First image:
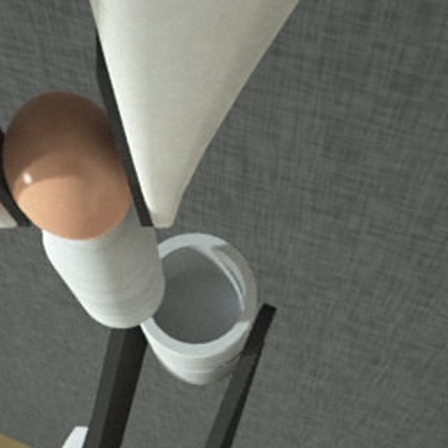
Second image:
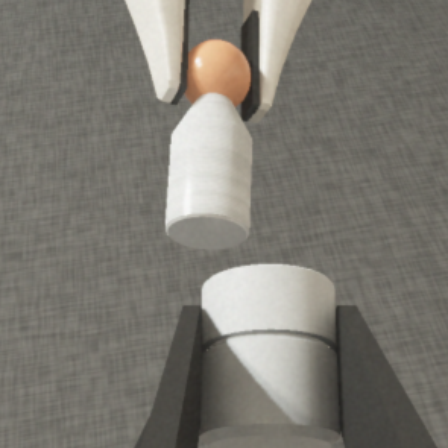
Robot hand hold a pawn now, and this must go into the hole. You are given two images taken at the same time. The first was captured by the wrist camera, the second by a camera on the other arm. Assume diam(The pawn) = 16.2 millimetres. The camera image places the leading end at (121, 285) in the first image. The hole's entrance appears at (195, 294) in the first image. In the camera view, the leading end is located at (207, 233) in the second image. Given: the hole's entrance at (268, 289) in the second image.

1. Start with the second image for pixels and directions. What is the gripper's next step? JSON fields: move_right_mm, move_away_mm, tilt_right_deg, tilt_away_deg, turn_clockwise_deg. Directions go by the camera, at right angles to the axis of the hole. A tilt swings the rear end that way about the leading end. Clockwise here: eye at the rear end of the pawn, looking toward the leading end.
{"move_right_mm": 11.9, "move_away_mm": 6.8, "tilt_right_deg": -2, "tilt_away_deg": 0, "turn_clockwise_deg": 0}
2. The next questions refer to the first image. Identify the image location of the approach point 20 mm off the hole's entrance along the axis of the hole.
(190, 248)
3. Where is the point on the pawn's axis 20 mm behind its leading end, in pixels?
(99, 234)
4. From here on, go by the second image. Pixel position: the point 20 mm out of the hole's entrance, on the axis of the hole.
(267, 197)
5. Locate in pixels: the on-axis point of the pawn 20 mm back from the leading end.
(212, 142)
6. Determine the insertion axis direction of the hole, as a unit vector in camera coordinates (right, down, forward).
[0.00, 0.95, -0.32]
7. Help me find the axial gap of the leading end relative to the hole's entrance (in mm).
9
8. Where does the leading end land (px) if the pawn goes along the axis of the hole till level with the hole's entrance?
(206, 276)
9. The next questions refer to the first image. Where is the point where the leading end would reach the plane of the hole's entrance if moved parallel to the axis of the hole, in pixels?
(130, 302)
